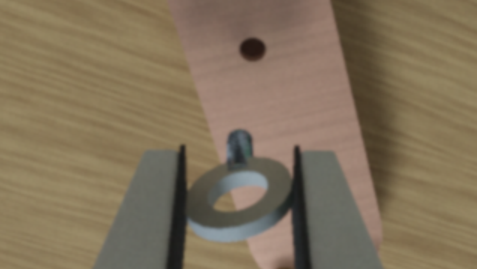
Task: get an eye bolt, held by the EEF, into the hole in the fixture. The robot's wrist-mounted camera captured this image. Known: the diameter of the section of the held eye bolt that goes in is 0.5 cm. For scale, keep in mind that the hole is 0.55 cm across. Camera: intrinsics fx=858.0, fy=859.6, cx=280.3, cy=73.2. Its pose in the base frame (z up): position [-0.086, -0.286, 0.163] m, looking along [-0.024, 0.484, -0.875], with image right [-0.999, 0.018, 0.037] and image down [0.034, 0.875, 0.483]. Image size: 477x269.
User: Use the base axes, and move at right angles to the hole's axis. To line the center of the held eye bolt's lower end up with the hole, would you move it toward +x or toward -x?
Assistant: -x
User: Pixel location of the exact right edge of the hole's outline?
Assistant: (266, 49)
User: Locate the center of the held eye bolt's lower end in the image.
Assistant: (239, 139)
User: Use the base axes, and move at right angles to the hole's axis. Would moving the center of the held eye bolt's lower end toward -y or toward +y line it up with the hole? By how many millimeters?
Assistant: 8.6 mm -y
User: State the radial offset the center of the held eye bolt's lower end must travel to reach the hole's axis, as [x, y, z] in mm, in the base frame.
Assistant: [-2.8, -8.6, 0.0]
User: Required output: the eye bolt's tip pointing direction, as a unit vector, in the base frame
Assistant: [0.00, 0.00, -1.00]
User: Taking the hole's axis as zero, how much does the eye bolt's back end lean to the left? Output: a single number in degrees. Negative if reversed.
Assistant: 0
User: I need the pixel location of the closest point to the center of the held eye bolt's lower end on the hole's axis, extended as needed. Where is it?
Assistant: (253, 98)
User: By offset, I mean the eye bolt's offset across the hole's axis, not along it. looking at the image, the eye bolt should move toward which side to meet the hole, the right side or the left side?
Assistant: the right side
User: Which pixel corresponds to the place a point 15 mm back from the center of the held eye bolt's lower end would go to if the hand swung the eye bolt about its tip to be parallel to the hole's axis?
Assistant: (239, 187)
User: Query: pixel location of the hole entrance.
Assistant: (252, 49)
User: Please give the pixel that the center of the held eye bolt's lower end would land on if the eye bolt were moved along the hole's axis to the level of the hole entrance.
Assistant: (240, 87)
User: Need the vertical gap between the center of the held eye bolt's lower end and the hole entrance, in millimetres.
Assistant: 19.2
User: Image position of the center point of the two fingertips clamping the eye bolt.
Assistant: (239, 180)
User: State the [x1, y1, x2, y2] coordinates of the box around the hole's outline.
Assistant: [239, 37, 266, 61]
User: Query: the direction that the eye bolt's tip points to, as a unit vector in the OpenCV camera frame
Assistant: [-0.04, -0.49, 0.87]
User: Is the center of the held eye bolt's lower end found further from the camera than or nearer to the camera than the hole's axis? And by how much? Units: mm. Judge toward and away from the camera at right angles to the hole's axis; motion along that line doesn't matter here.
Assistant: 8.7 mm further
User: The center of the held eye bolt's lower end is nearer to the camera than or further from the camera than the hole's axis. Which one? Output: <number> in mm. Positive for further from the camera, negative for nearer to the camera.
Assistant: 8.7
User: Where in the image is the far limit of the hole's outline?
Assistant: (252, 61)
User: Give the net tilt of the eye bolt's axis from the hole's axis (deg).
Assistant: 0
